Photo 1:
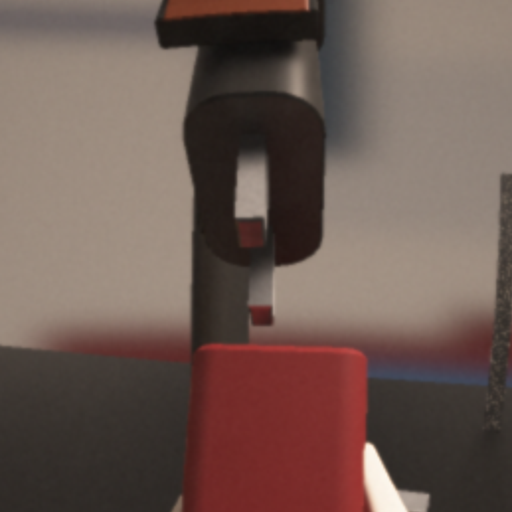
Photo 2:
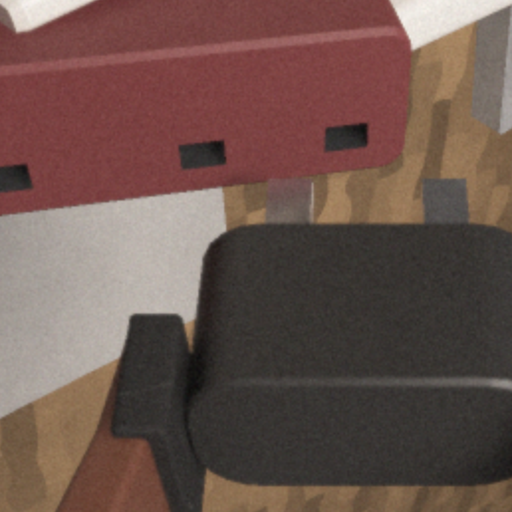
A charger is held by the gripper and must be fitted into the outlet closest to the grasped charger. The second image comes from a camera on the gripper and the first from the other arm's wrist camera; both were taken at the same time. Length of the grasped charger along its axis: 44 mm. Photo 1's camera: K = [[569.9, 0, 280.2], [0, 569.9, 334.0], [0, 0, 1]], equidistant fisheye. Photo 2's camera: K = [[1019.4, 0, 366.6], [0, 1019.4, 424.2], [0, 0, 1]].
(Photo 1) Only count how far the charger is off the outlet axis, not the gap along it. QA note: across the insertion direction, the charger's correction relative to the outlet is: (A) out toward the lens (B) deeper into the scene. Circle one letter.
B

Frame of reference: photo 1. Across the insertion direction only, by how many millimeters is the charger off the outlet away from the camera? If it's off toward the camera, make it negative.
-10.9 mm

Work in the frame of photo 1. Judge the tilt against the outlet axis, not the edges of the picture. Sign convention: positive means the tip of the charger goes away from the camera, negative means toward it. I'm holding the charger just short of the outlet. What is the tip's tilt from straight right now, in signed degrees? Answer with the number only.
-15

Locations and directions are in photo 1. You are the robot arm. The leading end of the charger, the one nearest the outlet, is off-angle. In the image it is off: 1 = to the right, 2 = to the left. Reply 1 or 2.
1

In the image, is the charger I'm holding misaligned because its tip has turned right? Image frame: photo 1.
Yes

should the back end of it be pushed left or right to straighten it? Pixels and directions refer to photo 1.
right

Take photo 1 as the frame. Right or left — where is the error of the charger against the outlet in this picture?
Left

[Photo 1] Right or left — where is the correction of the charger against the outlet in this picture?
Right

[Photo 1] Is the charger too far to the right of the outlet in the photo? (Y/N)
N
